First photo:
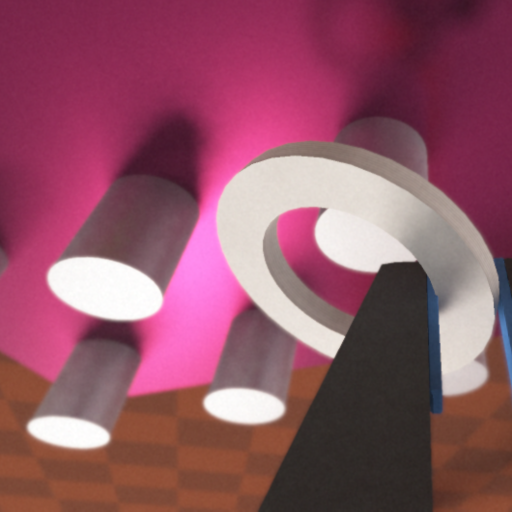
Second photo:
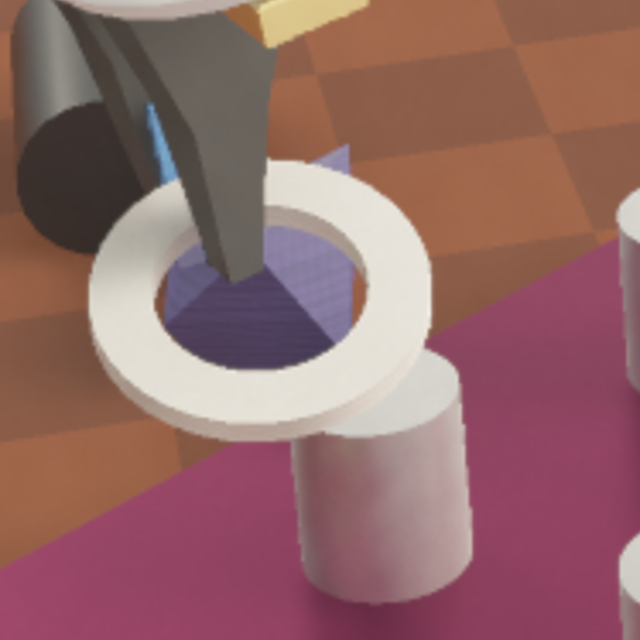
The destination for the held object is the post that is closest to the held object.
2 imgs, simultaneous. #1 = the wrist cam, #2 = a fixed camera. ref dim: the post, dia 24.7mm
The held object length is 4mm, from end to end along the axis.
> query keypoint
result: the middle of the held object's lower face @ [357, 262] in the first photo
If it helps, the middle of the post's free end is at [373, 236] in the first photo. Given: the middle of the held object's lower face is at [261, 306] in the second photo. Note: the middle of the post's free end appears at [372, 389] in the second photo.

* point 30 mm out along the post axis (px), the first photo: [362, 377]
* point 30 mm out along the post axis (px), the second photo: [355, 200]
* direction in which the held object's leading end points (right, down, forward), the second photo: [-0.03, 0.78, 0.62]
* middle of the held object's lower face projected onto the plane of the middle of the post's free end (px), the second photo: [273, 424]
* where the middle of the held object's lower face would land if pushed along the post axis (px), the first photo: [365, 183]
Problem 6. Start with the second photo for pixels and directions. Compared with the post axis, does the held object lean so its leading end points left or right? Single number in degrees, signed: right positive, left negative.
-3
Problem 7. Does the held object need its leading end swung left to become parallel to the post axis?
no
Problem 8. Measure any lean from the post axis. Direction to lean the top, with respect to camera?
Away from the camera.
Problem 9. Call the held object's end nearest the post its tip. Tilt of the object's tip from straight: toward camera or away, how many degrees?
Away, 20°
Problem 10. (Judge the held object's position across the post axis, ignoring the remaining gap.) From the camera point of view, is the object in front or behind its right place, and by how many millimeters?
In front, 6.4 mm
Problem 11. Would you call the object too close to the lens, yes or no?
Yes
